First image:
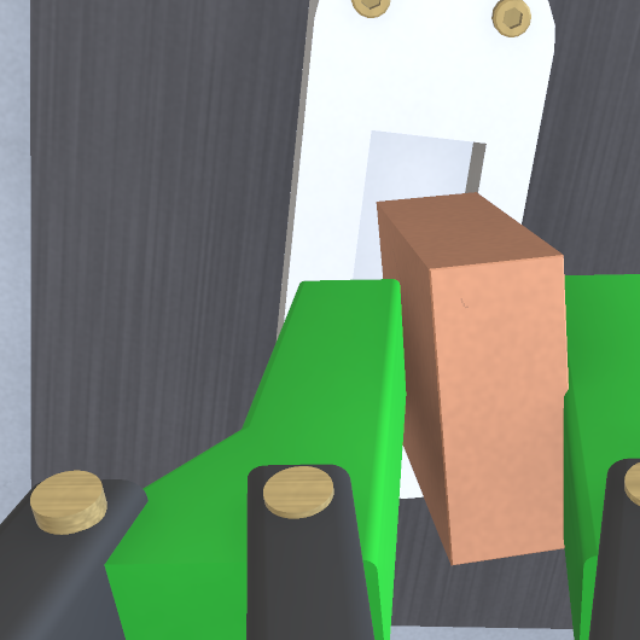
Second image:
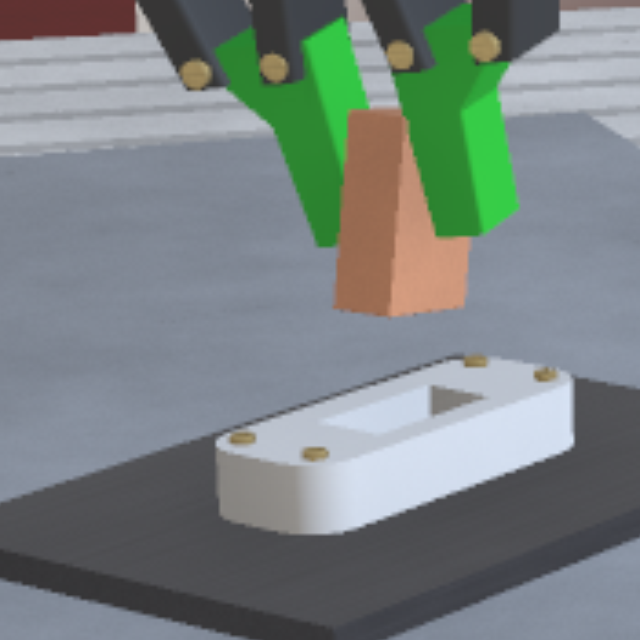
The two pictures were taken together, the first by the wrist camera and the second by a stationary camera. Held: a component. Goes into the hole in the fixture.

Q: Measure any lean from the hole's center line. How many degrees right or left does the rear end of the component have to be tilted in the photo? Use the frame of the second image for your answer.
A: 6.7° left.
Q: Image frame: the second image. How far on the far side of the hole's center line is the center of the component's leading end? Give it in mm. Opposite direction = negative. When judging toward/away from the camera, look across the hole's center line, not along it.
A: 0
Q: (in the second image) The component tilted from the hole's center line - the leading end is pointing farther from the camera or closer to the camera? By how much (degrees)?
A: closer, 7.2 degrees
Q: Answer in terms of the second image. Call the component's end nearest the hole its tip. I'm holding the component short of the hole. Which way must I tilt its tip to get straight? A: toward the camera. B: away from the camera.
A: B
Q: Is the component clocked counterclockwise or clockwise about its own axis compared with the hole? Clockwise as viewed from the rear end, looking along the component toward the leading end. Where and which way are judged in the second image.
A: counterclockwise
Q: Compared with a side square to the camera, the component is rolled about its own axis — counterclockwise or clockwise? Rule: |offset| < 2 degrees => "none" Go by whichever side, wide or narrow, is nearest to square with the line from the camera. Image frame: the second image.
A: clockwise
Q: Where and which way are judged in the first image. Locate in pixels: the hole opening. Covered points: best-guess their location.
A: [412, 250]
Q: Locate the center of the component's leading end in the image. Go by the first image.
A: [435, 312]
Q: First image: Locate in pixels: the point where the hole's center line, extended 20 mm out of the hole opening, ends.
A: [437, 321]
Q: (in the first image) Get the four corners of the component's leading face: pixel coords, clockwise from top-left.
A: [376, 201], [476, 191], [489, 415], [396, 427]
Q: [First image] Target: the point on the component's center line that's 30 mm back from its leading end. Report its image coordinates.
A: [499, 406]
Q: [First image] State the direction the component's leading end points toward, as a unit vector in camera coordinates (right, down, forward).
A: [-0.20, -0.29, 0.94]
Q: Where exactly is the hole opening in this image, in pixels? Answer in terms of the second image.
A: [404, 409]
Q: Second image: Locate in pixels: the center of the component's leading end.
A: [399, 308]
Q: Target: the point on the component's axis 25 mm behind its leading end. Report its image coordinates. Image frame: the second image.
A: [411, 155]
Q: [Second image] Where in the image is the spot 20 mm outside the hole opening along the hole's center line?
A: [399, 291]
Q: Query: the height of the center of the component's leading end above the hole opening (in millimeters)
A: 17 mm
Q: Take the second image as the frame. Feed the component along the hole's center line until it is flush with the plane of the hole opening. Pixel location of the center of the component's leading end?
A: [404, 409]
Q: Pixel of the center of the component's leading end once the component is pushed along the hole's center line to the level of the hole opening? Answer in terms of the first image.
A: [414, 252]
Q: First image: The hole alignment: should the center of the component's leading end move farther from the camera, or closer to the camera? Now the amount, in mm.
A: 0 mm
